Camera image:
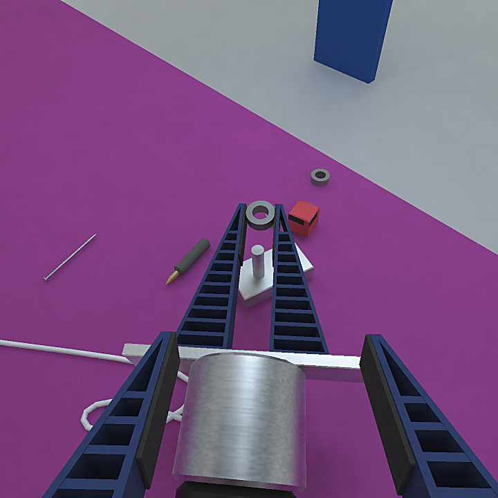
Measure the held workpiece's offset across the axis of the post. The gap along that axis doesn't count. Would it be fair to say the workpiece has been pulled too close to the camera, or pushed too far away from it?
pushed
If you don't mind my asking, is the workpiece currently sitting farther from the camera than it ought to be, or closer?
farther
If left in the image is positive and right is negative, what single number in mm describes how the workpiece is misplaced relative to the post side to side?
-3 mm
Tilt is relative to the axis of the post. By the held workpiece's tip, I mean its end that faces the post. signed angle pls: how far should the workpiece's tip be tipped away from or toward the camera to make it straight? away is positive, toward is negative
-9°
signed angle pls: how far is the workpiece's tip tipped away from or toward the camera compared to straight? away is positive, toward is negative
+9°
